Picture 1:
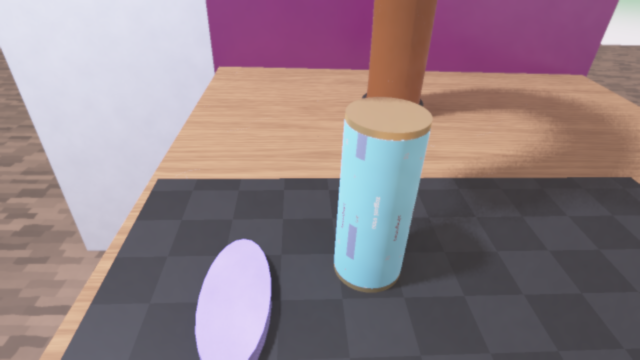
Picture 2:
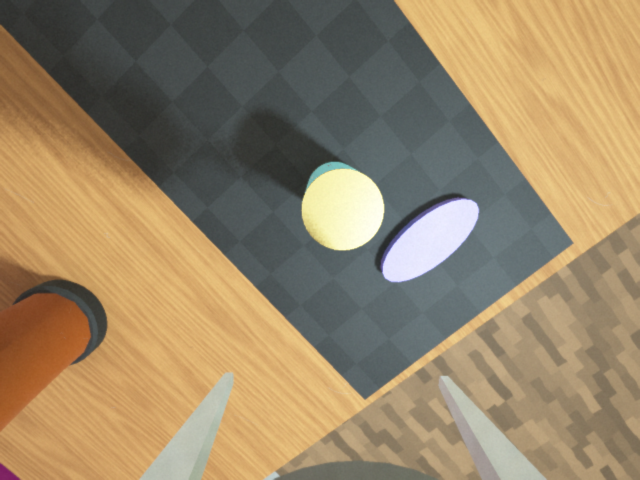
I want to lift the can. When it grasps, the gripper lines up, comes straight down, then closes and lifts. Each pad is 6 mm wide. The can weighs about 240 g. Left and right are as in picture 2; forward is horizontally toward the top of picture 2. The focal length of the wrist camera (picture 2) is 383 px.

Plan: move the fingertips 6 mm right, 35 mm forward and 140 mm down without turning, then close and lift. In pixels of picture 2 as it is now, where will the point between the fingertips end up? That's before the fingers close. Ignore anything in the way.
(337, 236)

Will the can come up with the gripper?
No.

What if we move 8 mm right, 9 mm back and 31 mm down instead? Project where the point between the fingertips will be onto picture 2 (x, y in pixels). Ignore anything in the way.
(348, 360)

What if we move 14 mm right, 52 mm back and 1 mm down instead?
(364, 471)

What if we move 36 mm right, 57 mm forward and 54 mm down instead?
(397, 232)
